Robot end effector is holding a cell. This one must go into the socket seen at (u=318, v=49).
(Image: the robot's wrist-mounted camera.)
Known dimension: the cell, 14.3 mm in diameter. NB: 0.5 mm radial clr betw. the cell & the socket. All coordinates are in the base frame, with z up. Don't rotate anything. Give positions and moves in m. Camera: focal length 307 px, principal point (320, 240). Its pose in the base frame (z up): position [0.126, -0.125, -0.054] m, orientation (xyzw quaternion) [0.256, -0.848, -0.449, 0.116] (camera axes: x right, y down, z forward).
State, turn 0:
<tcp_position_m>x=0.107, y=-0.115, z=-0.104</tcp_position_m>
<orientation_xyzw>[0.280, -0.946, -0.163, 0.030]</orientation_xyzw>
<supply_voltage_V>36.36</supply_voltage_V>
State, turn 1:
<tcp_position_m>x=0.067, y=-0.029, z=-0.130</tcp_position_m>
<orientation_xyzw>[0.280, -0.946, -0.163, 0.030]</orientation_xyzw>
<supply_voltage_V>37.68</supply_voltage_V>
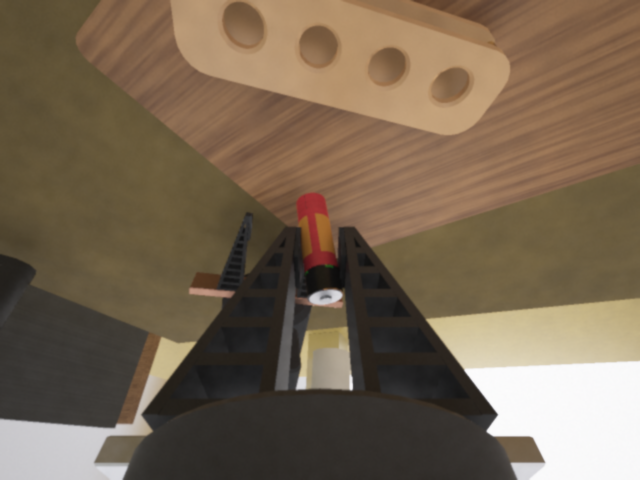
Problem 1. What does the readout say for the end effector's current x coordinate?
0.067
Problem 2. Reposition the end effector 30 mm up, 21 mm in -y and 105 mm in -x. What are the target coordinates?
x=-0.038, y=-0.050, z=-0.100
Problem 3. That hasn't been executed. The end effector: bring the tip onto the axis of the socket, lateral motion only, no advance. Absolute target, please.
x=0.095, y=-0.078, z=-0.130
